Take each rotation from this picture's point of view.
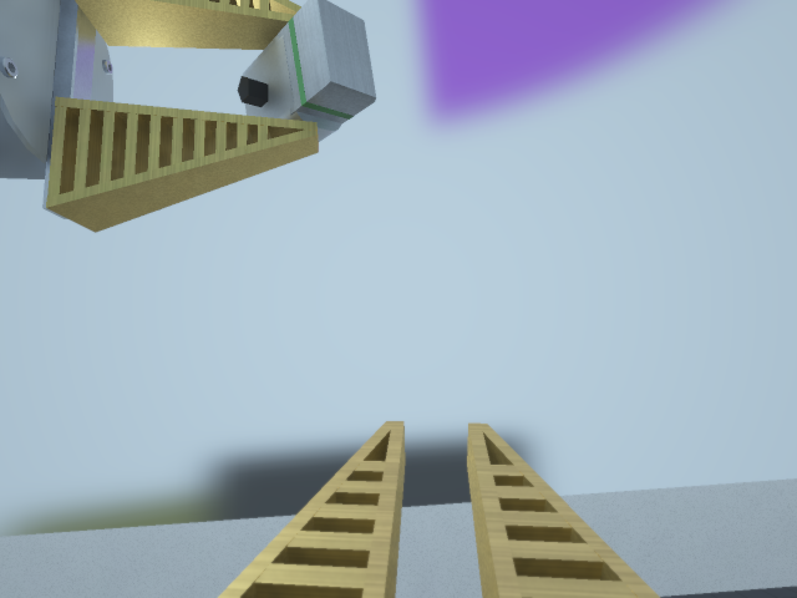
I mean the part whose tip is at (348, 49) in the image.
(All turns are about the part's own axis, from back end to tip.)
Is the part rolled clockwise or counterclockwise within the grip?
counterclockwise
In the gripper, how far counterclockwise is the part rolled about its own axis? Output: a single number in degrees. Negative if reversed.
10
